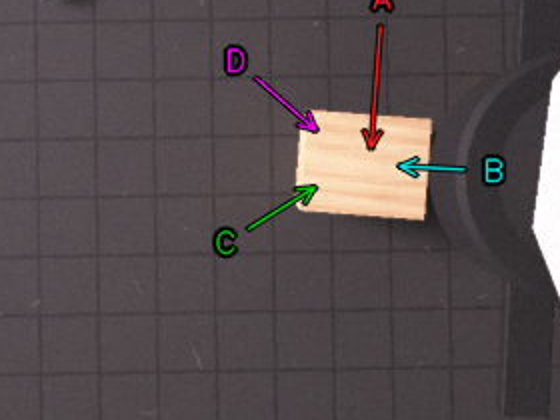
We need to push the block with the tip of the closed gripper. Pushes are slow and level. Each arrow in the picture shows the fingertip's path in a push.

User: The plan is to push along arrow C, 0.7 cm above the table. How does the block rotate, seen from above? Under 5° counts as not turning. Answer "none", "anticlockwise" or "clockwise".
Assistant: none
